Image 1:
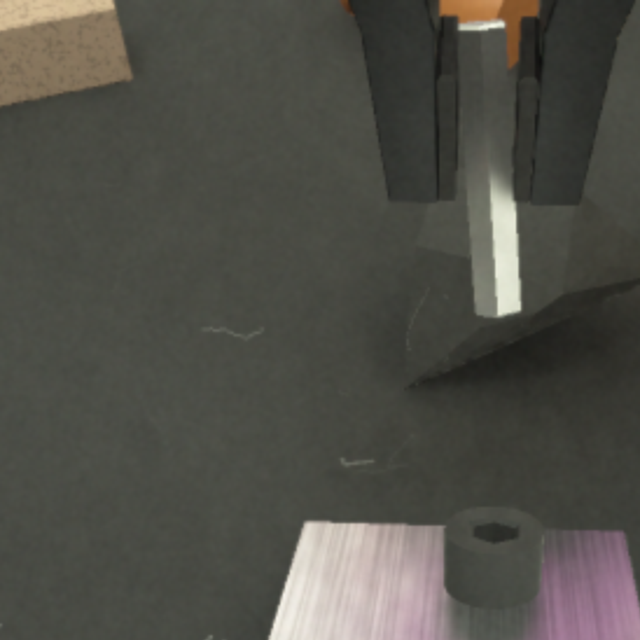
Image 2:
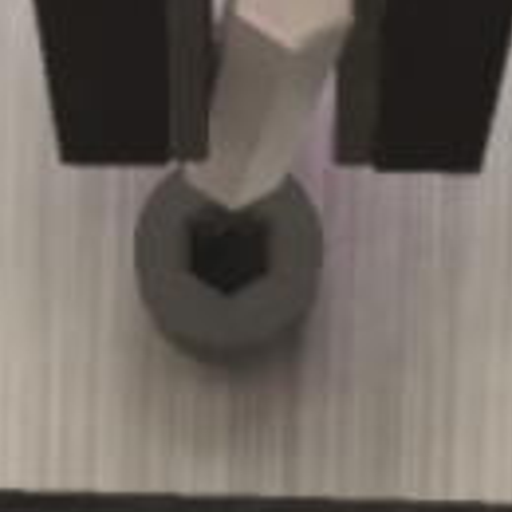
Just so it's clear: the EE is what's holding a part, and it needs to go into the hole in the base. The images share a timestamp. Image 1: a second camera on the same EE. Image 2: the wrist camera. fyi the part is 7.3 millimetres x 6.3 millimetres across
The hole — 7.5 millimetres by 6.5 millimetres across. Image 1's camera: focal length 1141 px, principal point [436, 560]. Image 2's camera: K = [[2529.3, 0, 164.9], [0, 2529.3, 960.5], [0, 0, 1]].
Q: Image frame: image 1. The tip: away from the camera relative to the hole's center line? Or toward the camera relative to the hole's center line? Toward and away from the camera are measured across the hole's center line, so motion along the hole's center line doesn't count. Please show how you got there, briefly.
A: Image 1: tip at [498, 310], hole at [494, 529]
Image 2: tip at [233, 158], hole at [228, 248]
Let g be the gap along the axis, d the offset away from image 1's camera, and s the offset to the right in image 1
s ≈ -0.7 mm
In image 1 it looks 30.8 mm out along the axis: 0.88 g + 0.48 d = 30.8
In image 2 it looks 5.9 mm out along the axis: 0.22 g - 0.97 d + 0.08 s = 5.9
Solving: g = 34.1 mm, d = 1.6 mm
Answer: away

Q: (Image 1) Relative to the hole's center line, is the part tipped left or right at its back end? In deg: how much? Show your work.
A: Tip at [498, 310]
30 mm back along its center line: [484, 82]
If it were straight, that would be at [507, 81]
The difference has a component of 23.1 px left
At about 7.82 px/mm, that's 23.1 / 7.82 = 3.0 mm
Its back end leans asin(3.0 / 30) = 6° that way, so its tip points right
Answer: left, 6°

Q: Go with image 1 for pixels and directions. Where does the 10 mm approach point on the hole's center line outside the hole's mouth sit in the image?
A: [496, 471]

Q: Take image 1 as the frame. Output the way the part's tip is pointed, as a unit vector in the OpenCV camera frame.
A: [0.09, 0.86, 0.50]

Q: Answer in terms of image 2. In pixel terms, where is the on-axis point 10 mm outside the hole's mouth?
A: [227, 218]

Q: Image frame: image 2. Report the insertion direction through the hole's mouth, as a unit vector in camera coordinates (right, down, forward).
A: [0.03, -0.06, 1.00]

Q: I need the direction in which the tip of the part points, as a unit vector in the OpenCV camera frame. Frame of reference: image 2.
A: [-0.07, -0.06, 1.00]

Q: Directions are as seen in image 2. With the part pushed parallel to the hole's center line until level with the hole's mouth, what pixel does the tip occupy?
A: [236, 268]

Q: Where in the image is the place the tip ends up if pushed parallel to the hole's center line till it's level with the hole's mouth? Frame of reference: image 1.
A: [489, 524]

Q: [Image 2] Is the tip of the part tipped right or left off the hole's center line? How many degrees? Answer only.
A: left, 6°

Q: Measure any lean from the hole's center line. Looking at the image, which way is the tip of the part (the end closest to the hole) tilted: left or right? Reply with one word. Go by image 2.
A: left
